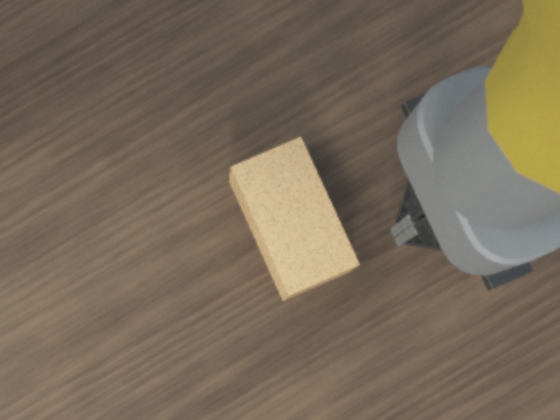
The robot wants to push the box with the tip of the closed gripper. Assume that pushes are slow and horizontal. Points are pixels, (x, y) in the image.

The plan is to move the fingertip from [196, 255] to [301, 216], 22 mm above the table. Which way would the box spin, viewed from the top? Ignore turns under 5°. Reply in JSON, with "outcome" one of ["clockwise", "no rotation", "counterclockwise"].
{"outcome": "no rotation"}

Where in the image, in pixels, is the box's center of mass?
[291, 221]
